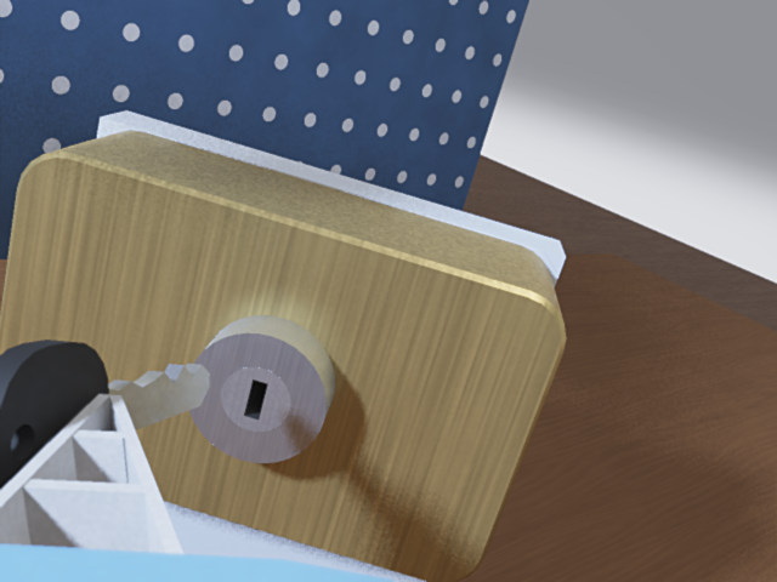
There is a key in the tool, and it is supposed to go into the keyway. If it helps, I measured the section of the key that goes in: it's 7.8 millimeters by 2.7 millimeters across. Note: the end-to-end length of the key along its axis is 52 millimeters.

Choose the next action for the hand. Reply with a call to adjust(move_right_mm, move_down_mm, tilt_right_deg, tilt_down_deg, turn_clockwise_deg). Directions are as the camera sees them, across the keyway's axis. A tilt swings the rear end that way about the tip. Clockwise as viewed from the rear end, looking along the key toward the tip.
adjust(4.2, 11.7, 9, 15, 15)
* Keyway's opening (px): (255, 399)
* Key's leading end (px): (202, 379)
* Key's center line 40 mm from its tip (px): (50, 427)
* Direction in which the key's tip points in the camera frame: [0.25, -0.04, 0.97]
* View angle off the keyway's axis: 29 degrees
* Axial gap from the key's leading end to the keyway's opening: 17.1 mm
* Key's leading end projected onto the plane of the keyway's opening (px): (230, 342)
